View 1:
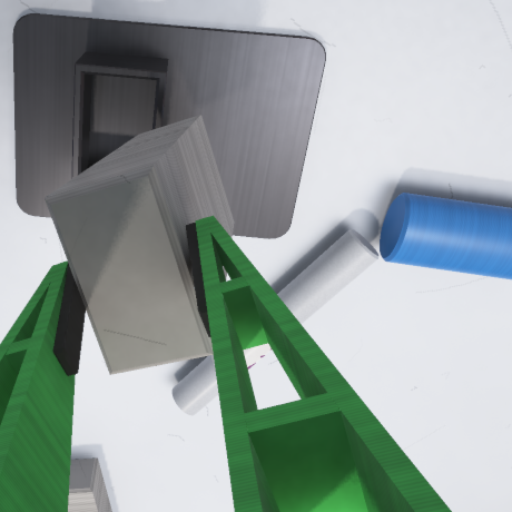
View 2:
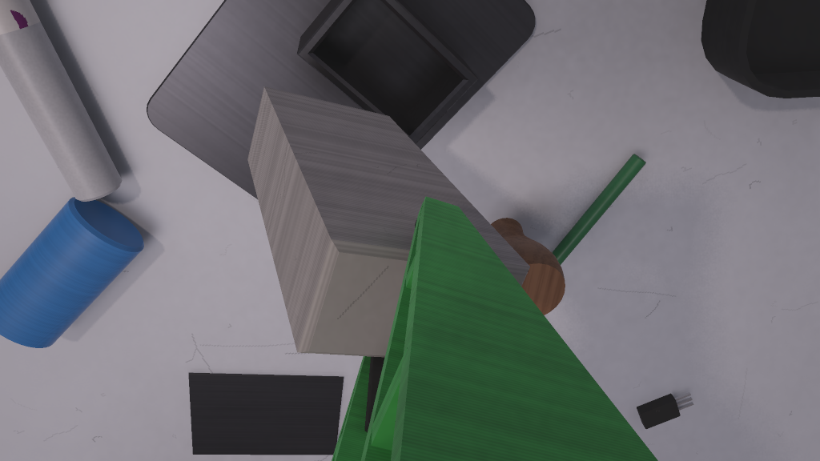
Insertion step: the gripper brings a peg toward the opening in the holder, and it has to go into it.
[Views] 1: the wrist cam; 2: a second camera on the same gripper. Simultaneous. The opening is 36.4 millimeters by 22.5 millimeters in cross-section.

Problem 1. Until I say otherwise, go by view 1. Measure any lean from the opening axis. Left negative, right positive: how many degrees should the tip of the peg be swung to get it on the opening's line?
-8.9°

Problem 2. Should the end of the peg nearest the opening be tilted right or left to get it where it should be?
left

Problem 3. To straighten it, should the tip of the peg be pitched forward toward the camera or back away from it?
The tip should be pitched forward toward the camera.

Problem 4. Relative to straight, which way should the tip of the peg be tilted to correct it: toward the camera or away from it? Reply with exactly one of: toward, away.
toward

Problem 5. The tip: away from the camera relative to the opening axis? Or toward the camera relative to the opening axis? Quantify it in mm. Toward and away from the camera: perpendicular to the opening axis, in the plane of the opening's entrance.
5 mm away

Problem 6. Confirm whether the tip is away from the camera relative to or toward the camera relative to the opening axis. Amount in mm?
5 mm away

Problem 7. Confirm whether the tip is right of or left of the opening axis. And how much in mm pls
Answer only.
23 mm right

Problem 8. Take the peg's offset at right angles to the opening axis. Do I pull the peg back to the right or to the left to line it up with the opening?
left

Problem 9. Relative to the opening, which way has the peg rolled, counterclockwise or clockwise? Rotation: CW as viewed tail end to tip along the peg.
counterclockwise
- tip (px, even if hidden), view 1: [187, 177]
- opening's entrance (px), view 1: [116, 134]
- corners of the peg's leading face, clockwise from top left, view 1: [144, 136], [198, 119], [229, 218], [176, 232]
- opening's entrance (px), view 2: [390, 67]
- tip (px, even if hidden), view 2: [319, 135]
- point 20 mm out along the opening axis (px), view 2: [396, 87]
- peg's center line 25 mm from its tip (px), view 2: [340, 172]
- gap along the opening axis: 17 mm
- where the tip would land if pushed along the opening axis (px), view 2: [320, 114]
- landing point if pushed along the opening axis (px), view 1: [186, 158]
